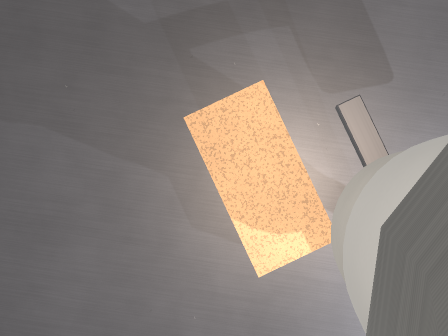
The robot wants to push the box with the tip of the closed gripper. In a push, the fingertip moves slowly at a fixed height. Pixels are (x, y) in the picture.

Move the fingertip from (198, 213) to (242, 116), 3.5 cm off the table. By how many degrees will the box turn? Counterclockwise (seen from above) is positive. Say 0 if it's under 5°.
-31

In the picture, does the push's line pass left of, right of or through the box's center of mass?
Left of it

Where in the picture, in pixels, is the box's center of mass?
(265, 178)

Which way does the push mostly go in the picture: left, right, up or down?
up
